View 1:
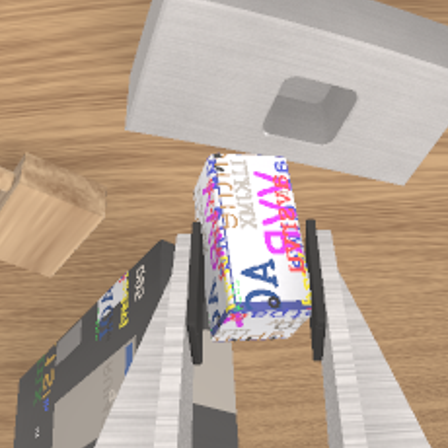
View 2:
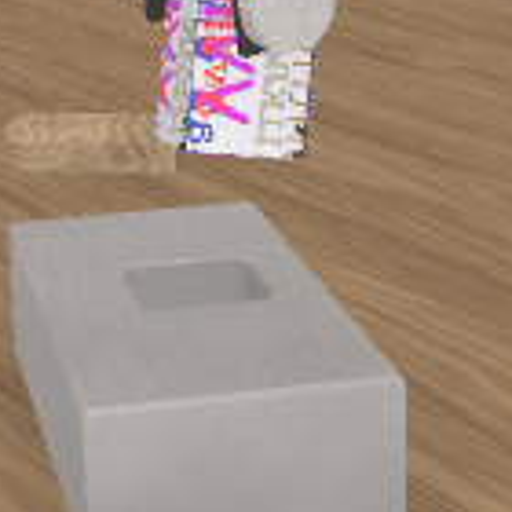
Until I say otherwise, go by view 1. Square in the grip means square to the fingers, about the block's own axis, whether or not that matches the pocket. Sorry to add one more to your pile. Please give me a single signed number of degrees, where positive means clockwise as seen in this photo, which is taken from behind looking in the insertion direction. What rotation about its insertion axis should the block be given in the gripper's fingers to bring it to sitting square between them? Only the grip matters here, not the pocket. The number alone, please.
-18

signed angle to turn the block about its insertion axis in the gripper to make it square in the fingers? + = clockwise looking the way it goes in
-18°

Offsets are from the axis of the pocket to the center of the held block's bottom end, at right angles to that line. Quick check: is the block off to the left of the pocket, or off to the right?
It's off to the left.

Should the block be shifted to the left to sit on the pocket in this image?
No

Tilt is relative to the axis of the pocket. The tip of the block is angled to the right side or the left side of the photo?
It is angled to the left side.

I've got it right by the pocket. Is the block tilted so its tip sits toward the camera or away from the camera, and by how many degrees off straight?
Tip toward the camera, 12°

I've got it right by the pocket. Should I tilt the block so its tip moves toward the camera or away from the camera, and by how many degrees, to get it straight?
Tip away from the camera, 12°

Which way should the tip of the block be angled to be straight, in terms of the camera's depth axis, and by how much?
Away from the camera, 12°

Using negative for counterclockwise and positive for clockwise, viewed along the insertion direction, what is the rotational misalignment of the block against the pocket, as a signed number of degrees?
-4°

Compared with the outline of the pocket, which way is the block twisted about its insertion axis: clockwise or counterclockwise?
It's twisted counterclockwise.

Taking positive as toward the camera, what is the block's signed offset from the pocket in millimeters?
+9 mm

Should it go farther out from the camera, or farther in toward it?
Farther out from the camera, 9 mm.

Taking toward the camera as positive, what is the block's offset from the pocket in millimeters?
9 mm
